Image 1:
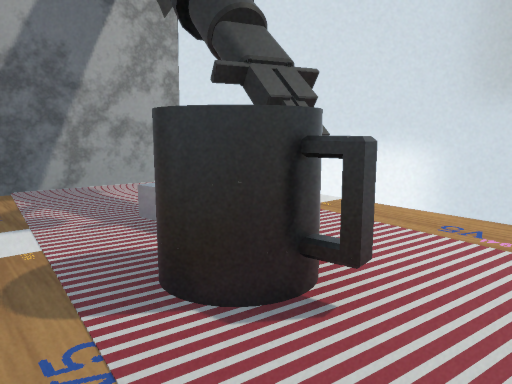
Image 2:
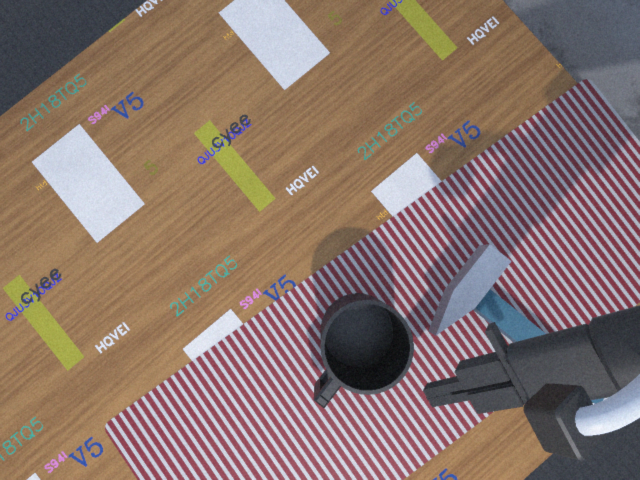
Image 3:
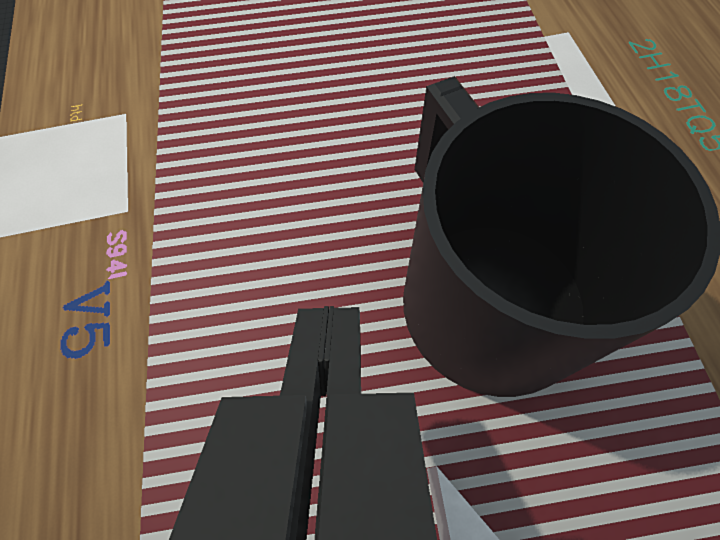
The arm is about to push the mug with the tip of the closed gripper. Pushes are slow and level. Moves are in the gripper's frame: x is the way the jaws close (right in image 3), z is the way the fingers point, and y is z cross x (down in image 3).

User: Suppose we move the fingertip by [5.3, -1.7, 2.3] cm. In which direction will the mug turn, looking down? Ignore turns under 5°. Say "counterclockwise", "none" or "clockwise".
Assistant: none

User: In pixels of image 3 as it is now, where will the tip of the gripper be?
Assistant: [497, 232]
